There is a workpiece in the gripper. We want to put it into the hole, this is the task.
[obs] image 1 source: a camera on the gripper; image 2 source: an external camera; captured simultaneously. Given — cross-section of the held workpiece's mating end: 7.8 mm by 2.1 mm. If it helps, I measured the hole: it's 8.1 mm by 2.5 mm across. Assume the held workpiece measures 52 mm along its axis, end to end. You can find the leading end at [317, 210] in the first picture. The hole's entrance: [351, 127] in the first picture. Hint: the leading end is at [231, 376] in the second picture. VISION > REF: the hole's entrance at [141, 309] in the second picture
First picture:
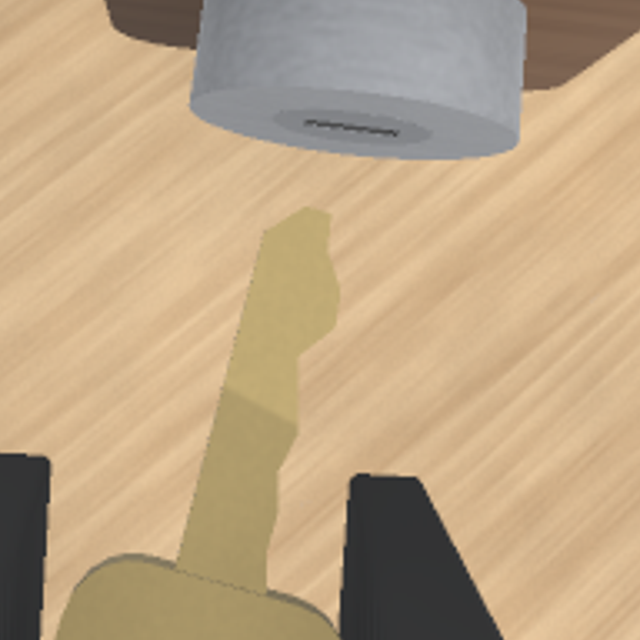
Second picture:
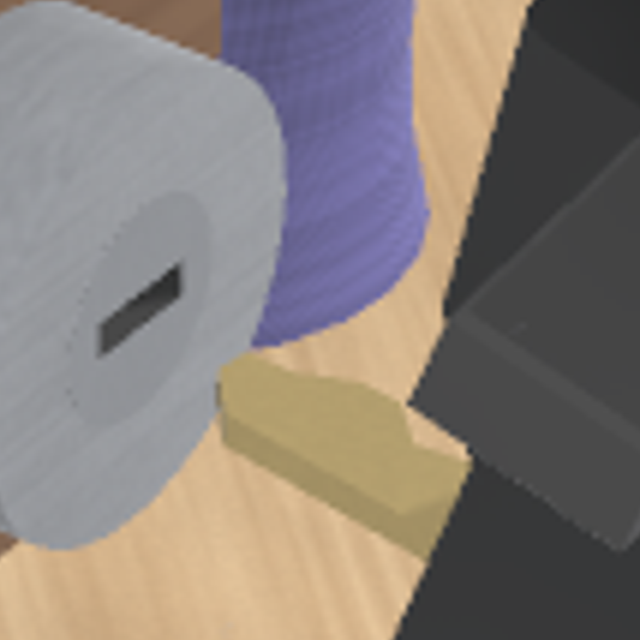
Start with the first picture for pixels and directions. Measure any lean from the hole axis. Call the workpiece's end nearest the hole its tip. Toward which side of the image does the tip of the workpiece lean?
Right
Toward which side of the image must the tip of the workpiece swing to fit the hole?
Left
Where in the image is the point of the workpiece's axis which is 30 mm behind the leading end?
[221, 584]
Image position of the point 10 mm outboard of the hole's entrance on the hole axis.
[339, 244]
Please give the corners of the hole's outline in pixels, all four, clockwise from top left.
[306, 118], [400, 131], [395, 136], [303, 124]
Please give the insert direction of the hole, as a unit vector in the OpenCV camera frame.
[0.12, -0.96, 0.27]
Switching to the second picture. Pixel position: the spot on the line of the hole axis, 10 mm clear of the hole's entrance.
[292, 372]
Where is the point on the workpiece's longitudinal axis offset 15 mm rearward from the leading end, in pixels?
[439, 495]
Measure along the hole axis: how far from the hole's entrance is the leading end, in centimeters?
0.75 cm
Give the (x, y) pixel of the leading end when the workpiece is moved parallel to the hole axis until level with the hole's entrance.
[118, 328]
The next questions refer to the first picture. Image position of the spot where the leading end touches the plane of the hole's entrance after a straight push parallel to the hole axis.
[326, 124]
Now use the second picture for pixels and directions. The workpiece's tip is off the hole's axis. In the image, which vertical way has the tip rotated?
Up
